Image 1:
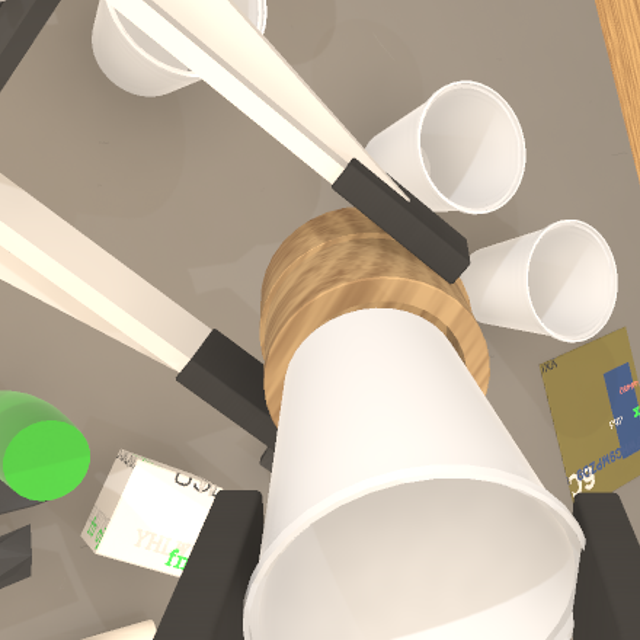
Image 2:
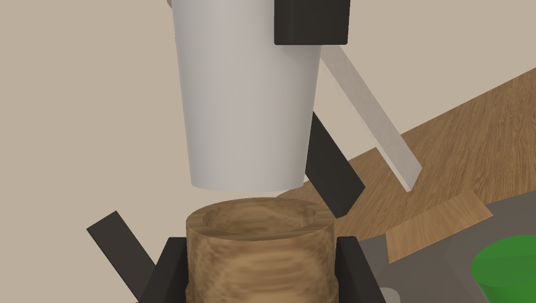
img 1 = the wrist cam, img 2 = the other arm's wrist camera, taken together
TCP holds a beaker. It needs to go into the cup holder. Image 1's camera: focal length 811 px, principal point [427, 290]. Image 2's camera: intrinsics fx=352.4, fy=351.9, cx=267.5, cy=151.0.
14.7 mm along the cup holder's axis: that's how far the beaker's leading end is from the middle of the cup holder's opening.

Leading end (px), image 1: [373, 385]
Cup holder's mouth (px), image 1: [379, 381]
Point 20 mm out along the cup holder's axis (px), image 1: [389, 425]
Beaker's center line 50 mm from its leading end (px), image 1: [408, 540]
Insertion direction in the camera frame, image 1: [-0.17, -0.40, 0.90]
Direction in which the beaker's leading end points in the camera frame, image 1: [-0.18, -0.46, 0.87]
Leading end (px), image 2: [247, 182]
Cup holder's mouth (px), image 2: [260, 214]
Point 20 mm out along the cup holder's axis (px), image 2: [258, 165]
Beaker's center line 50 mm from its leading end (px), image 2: [249, 46]
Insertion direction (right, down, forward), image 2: [0.03, 0.99, 0.11]
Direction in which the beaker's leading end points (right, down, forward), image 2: [-0.02, 1.00, 0.06]
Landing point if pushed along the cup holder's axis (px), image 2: [249, 220]
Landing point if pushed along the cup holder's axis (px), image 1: [367, 355]
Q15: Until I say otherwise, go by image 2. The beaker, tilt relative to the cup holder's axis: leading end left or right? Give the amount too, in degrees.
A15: Left, 3°
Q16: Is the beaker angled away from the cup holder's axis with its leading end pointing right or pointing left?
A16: Left
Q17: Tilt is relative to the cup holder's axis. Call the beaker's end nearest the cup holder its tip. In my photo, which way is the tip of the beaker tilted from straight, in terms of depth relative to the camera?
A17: Toward the camera
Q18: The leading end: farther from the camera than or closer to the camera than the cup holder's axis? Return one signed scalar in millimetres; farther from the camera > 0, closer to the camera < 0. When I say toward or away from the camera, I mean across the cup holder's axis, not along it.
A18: -7.4
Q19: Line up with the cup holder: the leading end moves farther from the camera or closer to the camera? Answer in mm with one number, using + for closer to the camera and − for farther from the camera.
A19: -7.4
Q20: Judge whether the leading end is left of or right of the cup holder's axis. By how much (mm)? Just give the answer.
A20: Left, 4.4 mm
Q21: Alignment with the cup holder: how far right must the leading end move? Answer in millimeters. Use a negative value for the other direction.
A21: 4.4
